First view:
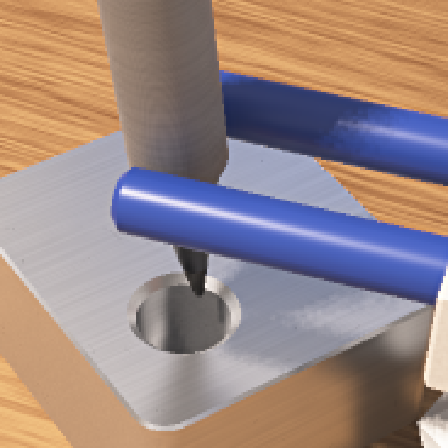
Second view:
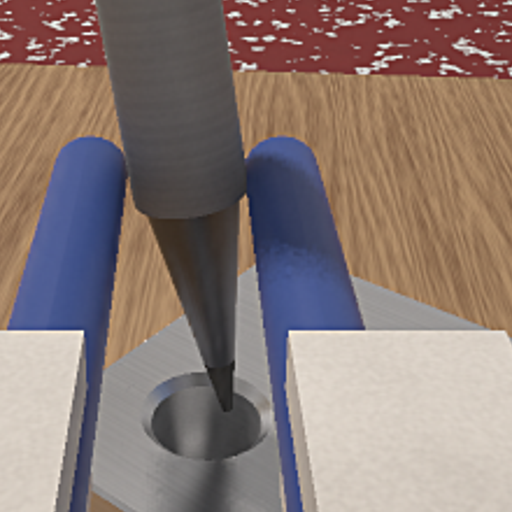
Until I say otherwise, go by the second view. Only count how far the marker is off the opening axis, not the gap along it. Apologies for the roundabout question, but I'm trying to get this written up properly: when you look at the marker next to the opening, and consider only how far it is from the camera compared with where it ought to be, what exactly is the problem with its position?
It's too close to the camera
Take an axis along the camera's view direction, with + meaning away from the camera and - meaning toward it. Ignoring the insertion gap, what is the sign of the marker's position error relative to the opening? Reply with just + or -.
-
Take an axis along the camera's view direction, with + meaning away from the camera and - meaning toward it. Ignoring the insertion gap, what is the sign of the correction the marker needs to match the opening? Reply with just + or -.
+
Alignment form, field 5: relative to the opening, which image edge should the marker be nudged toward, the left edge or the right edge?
Left edge
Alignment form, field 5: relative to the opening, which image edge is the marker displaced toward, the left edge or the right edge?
Right edge
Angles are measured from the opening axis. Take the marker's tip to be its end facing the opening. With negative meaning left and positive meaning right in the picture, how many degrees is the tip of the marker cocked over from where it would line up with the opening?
9.0°
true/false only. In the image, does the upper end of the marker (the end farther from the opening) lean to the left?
true
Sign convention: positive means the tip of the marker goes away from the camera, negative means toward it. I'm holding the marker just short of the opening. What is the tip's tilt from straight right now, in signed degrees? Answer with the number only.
-3.3
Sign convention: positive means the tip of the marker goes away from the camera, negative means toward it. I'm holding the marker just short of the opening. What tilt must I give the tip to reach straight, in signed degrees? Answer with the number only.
3.3
